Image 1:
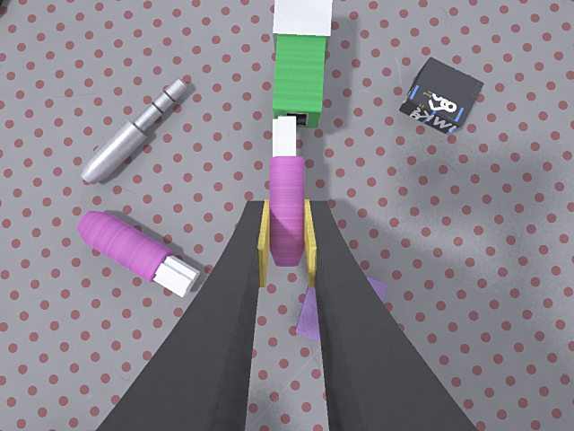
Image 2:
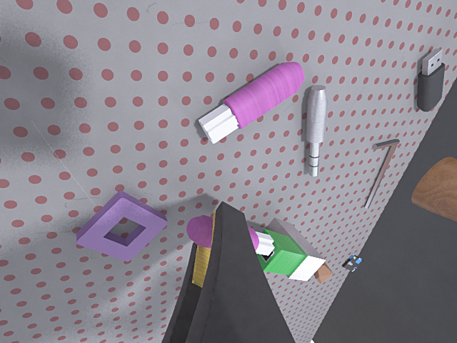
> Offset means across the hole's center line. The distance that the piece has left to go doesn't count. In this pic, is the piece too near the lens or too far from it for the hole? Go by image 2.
Too near

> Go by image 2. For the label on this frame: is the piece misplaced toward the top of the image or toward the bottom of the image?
Top

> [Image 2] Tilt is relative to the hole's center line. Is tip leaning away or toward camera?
toward
